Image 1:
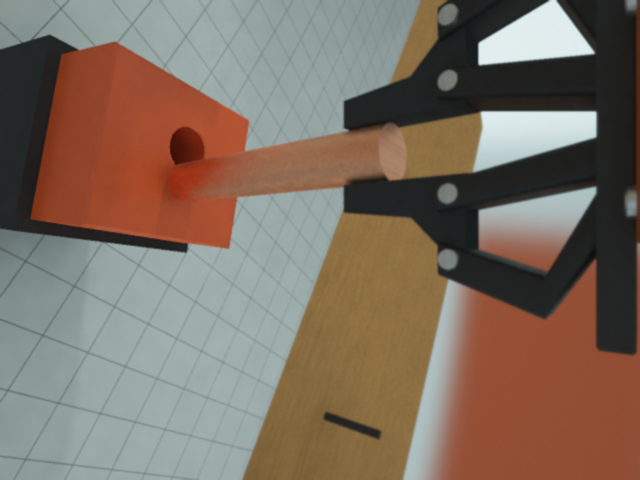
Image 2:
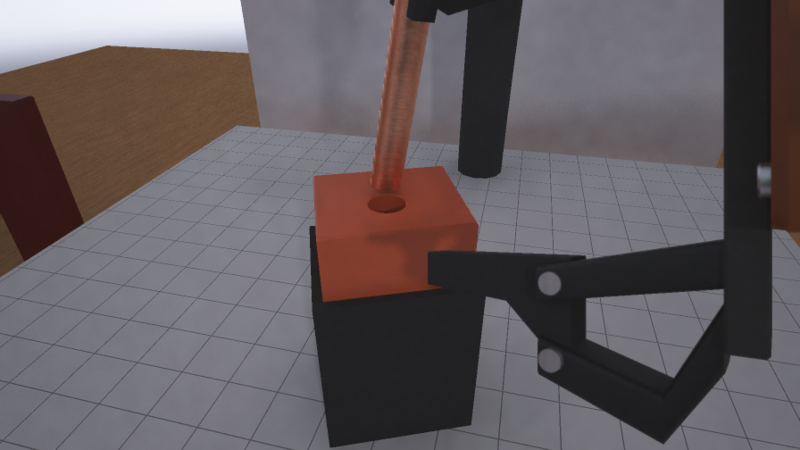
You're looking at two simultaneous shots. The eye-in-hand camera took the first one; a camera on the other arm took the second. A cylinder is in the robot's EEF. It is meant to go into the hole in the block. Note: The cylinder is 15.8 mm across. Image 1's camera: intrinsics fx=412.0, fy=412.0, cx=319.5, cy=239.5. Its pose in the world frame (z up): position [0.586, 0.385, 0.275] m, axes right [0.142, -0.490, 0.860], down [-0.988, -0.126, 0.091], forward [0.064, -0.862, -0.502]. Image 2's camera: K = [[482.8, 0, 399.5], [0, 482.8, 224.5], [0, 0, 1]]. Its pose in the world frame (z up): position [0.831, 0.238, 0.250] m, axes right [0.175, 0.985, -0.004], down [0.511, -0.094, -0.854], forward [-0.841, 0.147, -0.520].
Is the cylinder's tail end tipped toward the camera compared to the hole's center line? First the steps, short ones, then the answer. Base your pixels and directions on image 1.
If it were straight, the cylinder would be seen about 41° from end-on
It's seen about 35° from end-on
Its tail end leans 41 - 35 = 6° toward the camera, so its leading end points away from the camera
=> yes

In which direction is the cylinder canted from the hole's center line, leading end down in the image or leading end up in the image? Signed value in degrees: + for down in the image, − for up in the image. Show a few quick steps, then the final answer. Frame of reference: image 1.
Leading end at x=185, y=182
50 mm back along its center line: x=272, y=170
If it were straight, that would be at x=284, y=186
The difference has a component of 16.1 px up in the image
At about 2.94 px/mm, that's 16.1 / 2.94 = 5.5 mm
Its tail end leans asin(5.5 / 50) = 6° that way, so its leading end points down in the image
=> 6

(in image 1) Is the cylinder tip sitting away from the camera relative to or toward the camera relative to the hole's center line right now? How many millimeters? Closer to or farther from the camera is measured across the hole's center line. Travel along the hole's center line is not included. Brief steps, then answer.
Image 1: leading end at x=185, y=182, hole at x=188, y=149
Image 2: leading end at x=385, y=183, hole at x=386, y=203
Let g be the gap along the axis, d the offset away from image 1's camera, and s the offset downward in image 1
s ≈ 13.6 mm
In image 1 it looks -2.6 mm out along the axis: 0.67 g + 0.74 d - 0.04 s = -2.6
In image 2 it looks 9.9 mm out along the axis: 0.88 g - 0.2 d + 0.44 s = 9.9
Solving: g = 3.2 mm, d = -5.6 mm
=> toward, 5.6 mm

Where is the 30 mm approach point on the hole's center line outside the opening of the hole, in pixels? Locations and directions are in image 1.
x=243, y=148

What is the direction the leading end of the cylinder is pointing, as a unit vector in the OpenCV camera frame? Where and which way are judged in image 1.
[-0.79, 0.00, 0.62]

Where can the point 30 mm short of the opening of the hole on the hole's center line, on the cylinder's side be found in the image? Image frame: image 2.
x=385, y=145

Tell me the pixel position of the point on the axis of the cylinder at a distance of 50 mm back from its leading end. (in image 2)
x=400, y=87

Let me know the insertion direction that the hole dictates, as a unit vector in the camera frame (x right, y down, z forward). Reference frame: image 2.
[0.00, 0.85, 0.52]

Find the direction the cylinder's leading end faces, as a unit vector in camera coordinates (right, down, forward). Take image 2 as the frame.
[-0.15, 0.82, 0.55]

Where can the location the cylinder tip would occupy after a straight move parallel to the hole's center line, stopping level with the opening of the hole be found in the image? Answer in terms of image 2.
x=385, y=189

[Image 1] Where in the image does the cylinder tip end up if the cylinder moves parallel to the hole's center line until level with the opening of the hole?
x=179, y=182
